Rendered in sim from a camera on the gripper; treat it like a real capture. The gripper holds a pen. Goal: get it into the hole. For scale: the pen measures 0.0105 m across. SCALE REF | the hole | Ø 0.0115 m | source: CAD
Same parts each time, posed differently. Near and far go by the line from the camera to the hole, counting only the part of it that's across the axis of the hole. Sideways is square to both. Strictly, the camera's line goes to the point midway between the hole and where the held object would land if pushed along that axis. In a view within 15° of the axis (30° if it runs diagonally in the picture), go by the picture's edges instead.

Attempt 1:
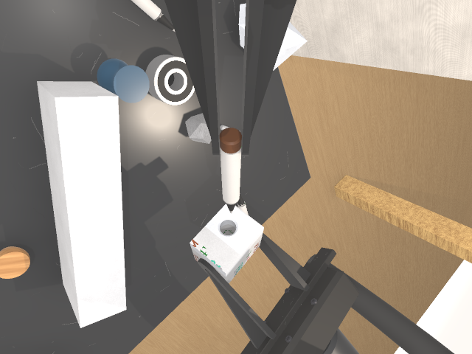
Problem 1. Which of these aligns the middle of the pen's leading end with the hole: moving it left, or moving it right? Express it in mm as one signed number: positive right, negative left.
-2
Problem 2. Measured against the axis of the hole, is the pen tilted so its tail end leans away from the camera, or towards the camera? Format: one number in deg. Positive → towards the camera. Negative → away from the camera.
-1

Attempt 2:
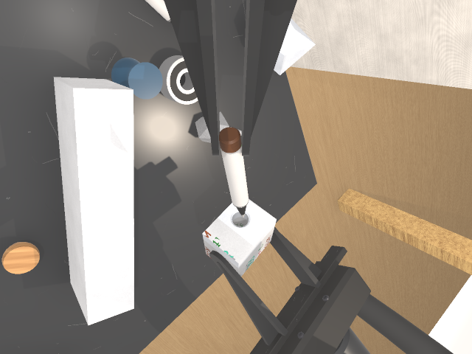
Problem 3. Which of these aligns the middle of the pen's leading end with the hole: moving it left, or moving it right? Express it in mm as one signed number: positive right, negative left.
-2
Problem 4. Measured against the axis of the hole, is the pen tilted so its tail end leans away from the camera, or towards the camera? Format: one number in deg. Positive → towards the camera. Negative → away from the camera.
0

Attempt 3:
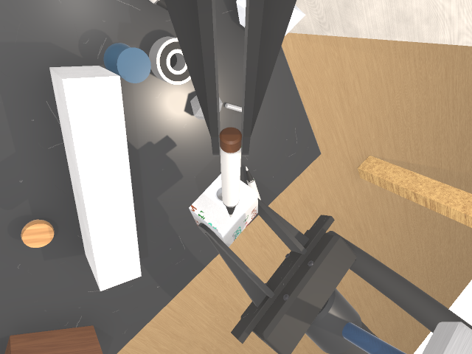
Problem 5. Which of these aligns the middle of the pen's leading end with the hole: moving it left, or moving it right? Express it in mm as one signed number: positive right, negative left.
-1
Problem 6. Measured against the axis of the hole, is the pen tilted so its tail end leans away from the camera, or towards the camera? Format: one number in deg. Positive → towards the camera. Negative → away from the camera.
-4

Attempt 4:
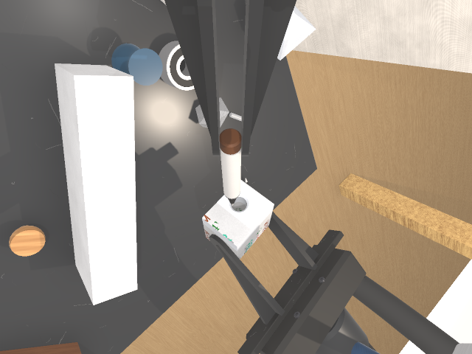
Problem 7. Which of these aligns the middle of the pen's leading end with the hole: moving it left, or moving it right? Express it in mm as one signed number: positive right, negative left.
5
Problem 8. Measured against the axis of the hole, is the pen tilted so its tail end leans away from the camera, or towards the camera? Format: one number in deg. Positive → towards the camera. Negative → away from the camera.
4

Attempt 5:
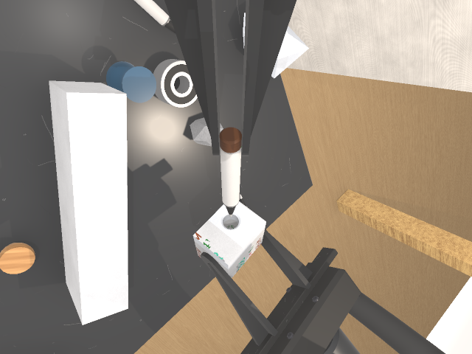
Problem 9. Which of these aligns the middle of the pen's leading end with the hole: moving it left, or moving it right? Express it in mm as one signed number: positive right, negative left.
0
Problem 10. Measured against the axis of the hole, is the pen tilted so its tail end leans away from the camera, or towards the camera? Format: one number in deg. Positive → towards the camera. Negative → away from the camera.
0

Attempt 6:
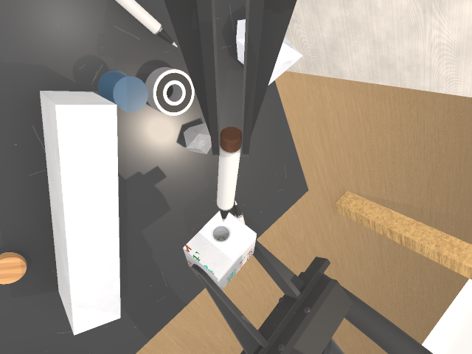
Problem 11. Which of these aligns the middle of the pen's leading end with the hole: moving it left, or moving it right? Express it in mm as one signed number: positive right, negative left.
-2
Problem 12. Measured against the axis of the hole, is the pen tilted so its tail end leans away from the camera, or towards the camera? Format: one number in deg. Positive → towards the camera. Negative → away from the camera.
-3

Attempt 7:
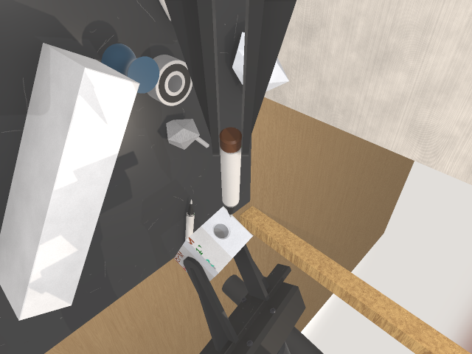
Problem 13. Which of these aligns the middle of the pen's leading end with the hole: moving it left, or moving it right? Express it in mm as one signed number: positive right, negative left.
1
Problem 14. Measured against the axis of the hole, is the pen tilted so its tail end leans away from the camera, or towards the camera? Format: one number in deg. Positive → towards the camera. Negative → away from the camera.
13

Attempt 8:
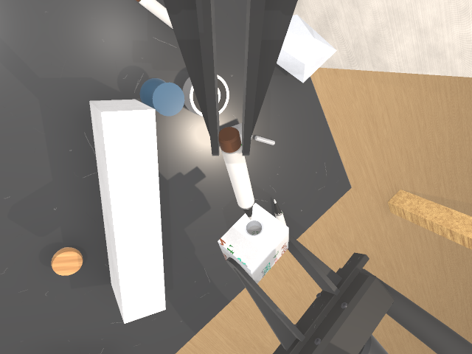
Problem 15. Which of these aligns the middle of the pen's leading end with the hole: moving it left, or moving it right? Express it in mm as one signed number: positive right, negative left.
1
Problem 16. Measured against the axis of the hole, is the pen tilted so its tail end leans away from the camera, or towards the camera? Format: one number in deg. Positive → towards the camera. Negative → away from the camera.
-2
